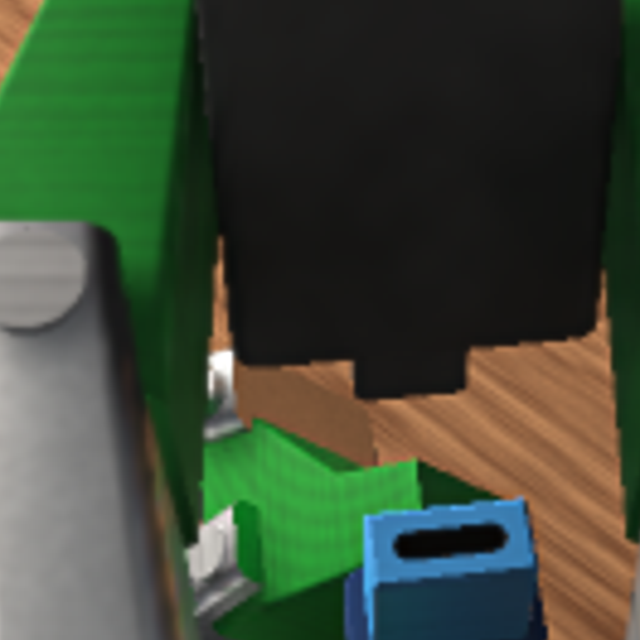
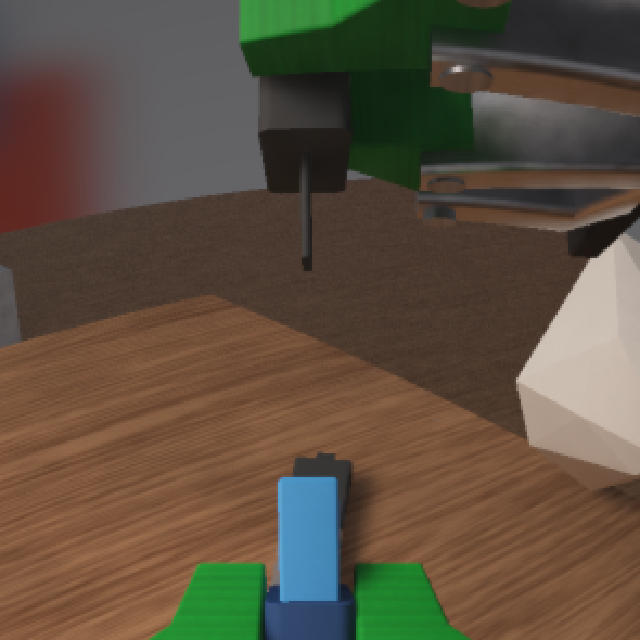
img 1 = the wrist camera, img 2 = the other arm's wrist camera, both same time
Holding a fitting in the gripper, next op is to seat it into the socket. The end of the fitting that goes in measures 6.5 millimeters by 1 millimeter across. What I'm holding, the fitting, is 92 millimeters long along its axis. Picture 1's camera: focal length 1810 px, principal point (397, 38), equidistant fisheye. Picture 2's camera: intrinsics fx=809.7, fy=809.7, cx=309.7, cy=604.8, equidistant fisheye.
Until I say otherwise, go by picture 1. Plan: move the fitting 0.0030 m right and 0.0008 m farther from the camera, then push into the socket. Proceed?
Yes. It's already straight, so go ahead.

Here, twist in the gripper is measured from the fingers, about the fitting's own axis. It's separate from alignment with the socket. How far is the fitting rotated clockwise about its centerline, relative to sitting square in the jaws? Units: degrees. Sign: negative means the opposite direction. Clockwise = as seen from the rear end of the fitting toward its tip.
-6

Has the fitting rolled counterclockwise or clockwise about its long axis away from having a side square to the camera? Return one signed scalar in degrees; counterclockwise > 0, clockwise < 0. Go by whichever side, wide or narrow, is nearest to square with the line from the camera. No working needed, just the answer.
6
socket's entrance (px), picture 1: (451, 541)
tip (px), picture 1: (410, 390)
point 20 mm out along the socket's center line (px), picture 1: (463, 392)
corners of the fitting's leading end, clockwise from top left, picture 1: (354, 387), (465, 377), (467, 392), (355, 402)
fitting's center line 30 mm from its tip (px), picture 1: (407, 44)
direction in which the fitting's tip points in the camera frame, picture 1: [0.01, 0.66, 0.75]
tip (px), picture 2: (307, 264)
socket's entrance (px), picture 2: (307, 477)
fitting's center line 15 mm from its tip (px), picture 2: (305, 127)
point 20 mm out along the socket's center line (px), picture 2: (304, 283)
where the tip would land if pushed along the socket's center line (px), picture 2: (310, 477)
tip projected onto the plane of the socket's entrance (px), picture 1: (405, 549)

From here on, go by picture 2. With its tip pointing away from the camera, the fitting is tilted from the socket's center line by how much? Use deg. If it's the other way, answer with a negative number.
1
